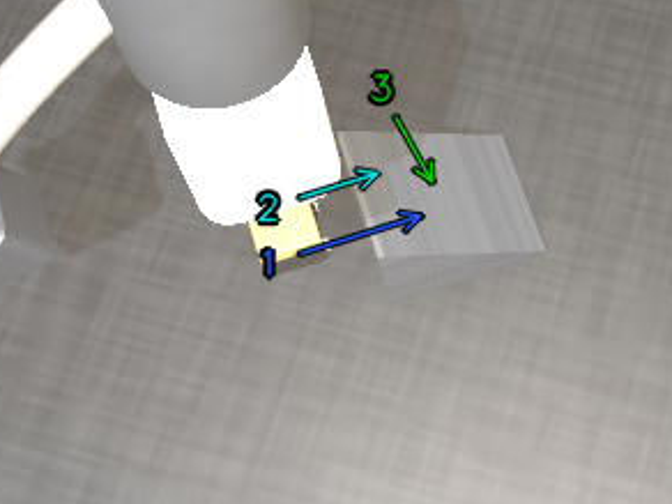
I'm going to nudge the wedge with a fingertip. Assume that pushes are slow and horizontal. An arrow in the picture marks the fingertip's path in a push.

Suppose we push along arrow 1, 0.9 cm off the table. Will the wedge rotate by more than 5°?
No
